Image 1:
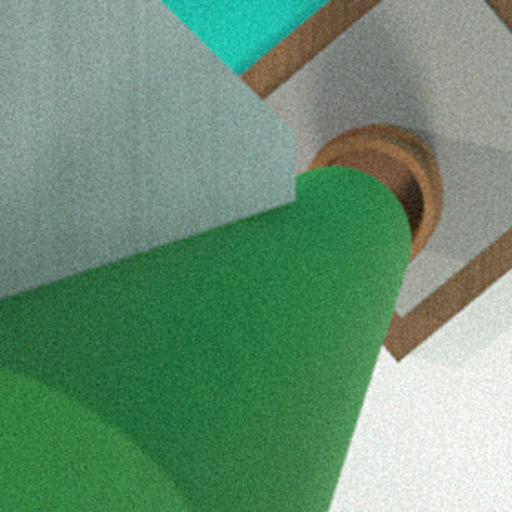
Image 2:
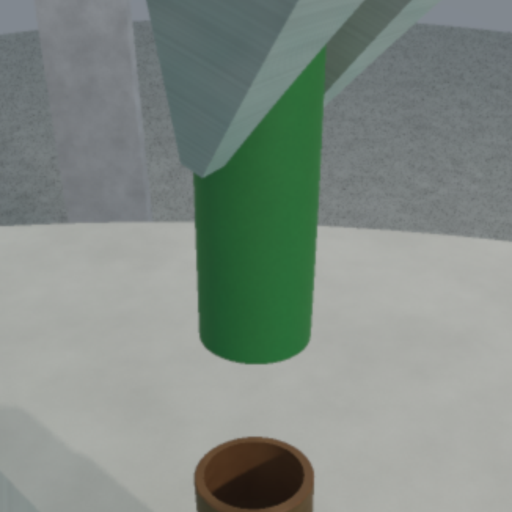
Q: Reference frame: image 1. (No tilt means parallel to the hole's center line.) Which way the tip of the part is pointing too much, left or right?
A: It points too much to the right.
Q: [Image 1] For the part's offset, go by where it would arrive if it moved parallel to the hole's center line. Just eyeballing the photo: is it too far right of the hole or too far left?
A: It's too far left.
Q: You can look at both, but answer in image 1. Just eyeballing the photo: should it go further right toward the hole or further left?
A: It should go further right.
